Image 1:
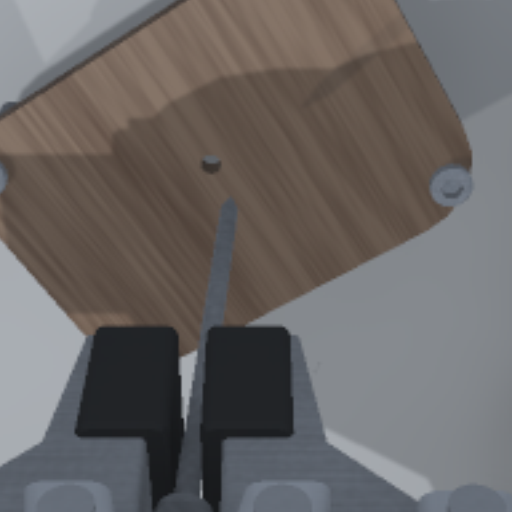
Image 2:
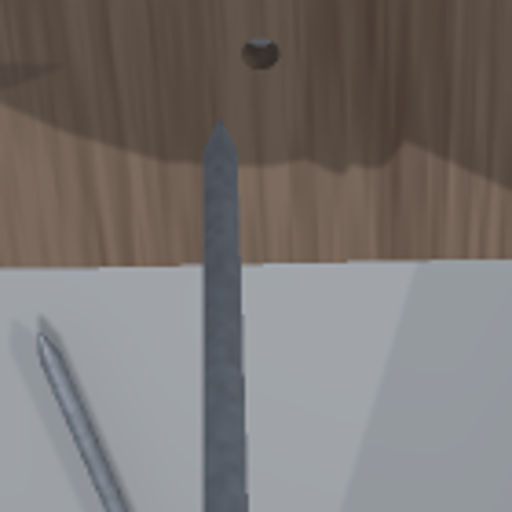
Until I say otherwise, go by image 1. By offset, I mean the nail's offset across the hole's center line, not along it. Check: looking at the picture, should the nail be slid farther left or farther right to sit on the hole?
Farther left

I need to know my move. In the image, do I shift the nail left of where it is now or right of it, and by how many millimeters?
Left of it, 3.2 mm

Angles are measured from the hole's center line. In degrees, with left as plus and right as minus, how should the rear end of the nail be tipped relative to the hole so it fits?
-3°
